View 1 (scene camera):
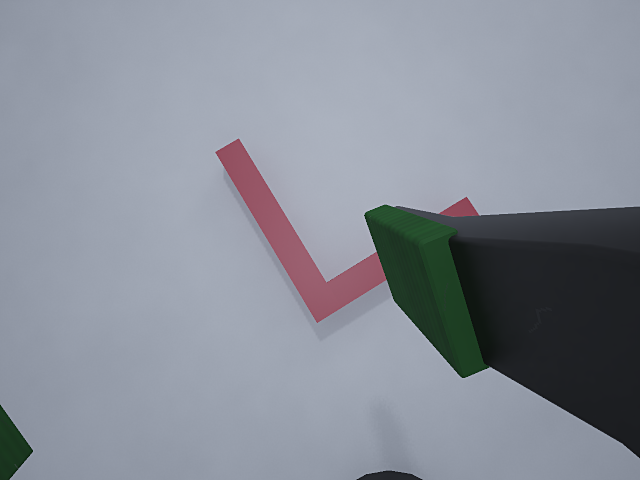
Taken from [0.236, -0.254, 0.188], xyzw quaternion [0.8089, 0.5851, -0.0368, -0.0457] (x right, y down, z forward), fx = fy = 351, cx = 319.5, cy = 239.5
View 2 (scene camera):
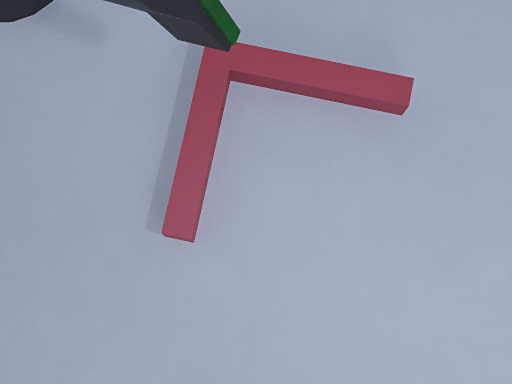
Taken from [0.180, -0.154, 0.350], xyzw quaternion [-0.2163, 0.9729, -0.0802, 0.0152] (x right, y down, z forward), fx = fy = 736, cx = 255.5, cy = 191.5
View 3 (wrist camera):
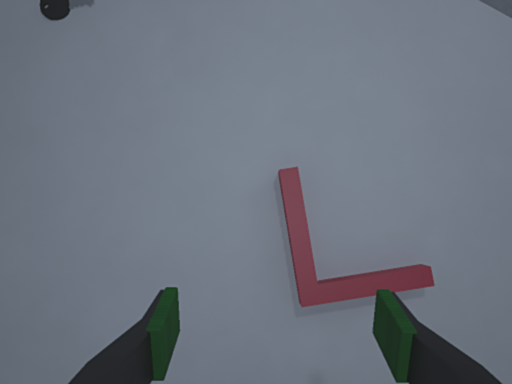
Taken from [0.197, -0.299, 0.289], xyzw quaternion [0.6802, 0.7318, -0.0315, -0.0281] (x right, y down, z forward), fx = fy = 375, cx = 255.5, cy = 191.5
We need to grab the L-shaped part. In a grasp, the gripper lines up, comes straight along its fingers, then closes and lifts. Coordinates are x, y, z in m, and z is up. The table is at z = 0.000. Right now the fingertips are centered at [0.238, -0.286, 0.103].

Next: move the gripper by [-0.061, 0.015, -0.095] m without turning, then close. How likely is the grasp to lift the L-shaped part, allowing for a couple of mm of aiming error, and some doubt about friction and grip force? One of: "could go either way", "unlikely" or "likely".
likely
